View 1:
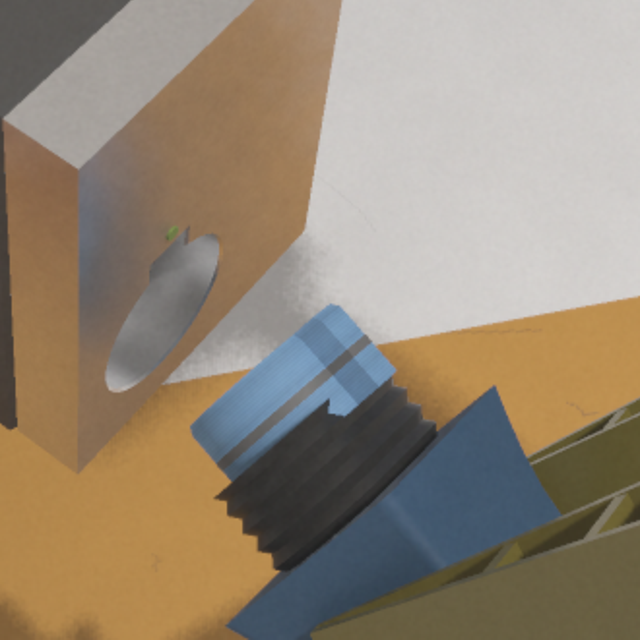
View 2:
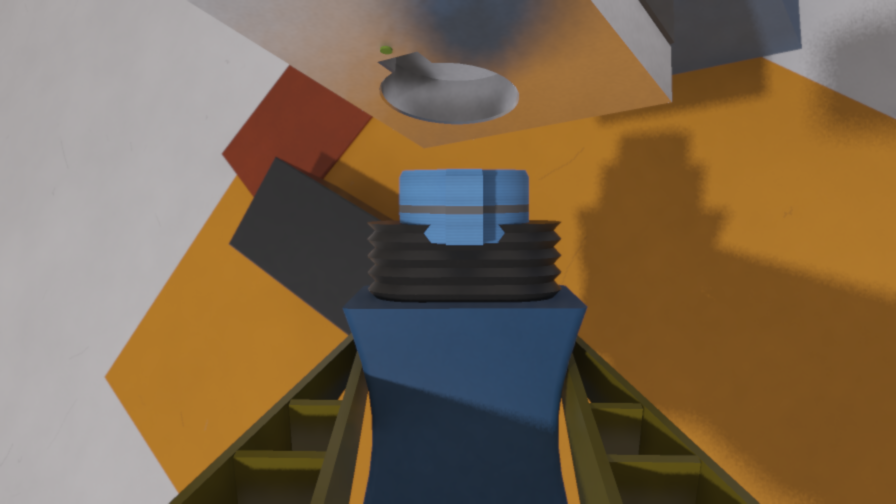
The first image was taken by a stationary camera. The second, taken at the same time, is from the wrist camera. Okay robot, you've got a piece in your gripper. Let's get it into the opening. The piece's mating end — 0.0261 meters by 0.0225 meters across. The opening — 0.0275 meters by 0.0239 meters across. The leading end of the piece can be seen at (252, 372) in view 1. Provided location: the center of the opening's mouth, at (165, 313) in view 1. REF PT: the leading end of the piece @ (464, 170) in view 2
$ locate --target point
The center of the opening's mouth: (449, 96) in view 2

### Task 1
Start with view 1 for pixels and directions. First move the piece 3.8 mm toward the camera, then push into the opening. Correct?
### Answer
No. Tilt the piece's rear end 14.6° up in the image and 12.9° toward the camera, pivoting on its leading end. Roll it 31.4° counterclockwise, as seen from its rear end. Then make that move, and guide it straight in.
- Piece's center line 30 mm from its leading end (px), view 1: (406, 551)
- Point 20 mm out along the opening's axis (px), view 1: (289, 398)
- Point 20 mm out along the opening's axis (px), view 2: (442, 204)
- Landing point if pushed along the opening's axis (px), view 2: (467, 101)
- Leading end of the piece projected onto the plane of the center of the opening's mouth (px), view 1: (173, 318)
